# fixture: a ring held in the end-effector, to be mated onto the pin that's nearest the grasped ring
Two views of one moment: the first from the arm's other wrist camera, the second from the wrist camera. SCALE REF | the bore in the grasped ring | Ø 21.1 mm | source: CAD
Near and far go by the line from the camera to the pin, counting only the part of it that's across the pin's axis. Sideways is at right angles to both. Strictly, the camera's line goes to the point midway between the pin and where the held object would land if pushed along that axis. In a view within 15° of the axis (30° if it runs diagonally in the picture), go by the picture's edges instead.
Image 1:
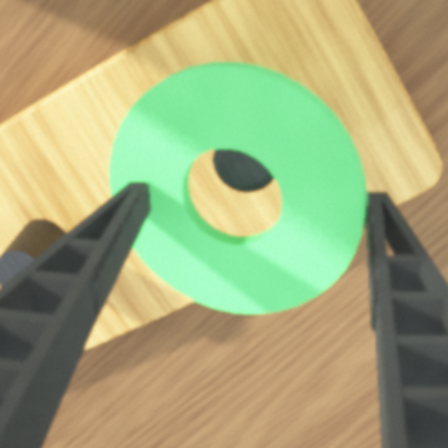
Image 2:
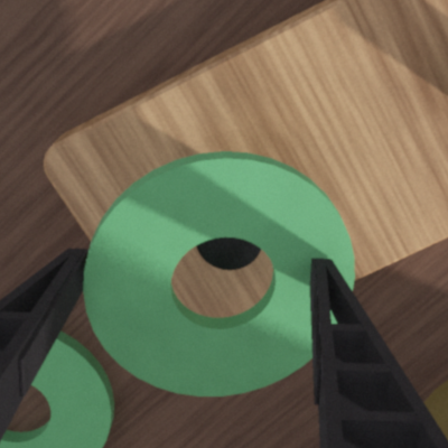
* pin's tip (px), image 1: (245, 162)
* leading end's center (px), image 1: (236, 189)
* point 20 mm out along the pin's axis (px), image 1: (233, 198)
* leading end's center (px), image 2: (222, 273)
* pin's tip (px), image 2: (229, 240)
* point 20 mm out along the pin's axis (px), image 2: (220, 284)
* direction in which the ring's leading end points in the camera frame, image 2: [-0.20, -0.33, 0.92]
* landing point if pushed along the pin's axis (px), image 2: (228, 240)
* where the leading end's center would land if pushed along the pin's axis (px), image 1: (246, 162)

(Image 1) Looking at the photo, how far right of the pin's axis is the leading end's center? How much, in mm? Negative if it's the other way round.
0.1

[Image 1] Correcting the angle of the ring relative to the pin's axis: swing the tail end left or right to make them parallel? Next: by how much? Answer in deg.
right, 8.9 degrees

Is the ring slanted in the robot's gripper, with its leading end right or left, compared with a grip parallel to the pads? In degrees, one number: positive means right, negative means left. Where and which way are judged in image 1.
9.1

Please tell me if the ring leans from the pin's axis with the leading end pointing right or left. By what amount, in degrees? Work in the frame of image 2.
left, 9.1 degrees

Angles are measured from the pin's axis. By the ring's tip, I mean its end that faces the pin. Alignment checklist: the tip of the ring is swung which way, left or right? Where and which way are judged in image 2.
left
